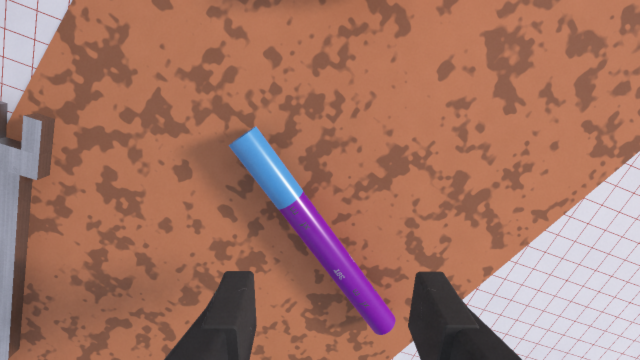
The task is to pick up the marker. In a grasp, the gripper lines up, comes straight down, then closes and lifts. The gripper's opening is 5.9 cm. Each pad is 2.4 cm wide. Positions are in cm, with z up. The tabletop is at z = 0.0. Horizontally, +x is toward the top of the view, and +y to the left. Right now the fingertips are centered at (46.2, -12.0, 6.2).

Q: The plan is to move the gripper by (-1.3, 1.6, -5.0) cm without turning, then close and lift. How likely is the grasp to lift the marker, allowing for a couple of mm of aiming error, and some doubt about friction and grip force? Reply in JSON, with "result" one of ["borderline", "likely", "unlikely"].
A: {"result": "unlikely"}
